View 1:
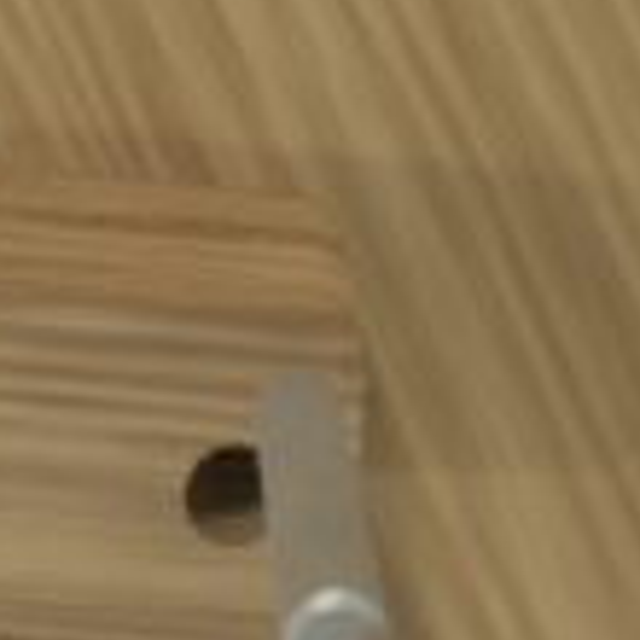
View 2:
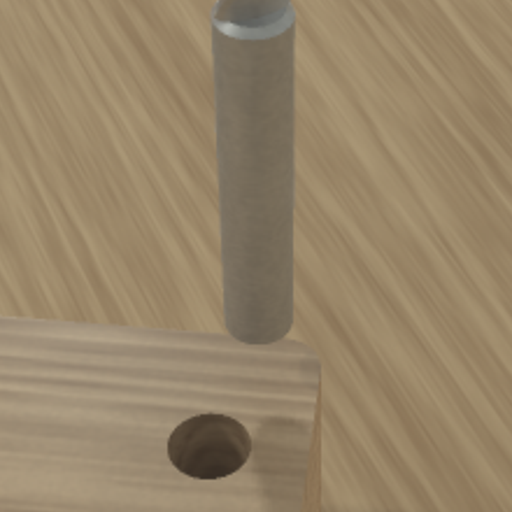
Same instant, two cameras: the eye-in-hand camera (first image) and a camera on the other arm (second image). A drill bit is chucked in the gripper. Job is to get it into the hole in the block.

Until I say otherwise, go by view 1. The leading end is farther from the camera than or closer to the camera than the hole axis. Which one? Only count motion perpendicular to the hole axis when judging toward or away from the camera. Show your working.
View 1: leading end at [296, 406], hole at [234, 496]
View 2: leading end at [258, 324], hole at [209, 446]
Let g be the gap along the axis, d the offset away from view 1's camera, and s the offset to the right in view 1
s ≈ 5.6 mm
In view 1 it looks -6.3 mm out along the axis: 0.4 g + 0.91 d - 0.03 s = -6.3
In view 2 it looks 11.8 mm out along the axis: 0.62 g - 0.78 d - 0.04 s = 11.8
Solving: g = 7.0 mm, d = -9.8 mm
Answer: Closer
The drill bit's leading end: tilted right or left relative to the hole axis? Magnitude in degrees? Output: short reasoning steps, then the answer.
Leading end at [296, 406]
30 mm back along its center line: [327, 591]
If it were straight, that would be at [318, 591]
The difference has a component of 8.6 px right
At about 15.32 px/mm, that's 8.6 / 15.32 = 0.6 mm
Its tail end leans asin(0.6 / 30) = 1° that way, so its leading end points left
Answer: Left, 1°
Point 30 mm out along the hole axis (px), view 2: [189, 225]
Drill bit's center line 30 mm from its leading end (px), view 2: [254, 82]
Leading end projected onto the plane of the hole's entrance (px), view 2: [260, 370]
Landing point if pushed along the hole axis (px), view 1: [292, 372]
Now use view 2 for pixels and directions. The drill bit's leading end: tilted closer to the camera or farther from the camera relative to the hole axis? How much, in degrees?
0°
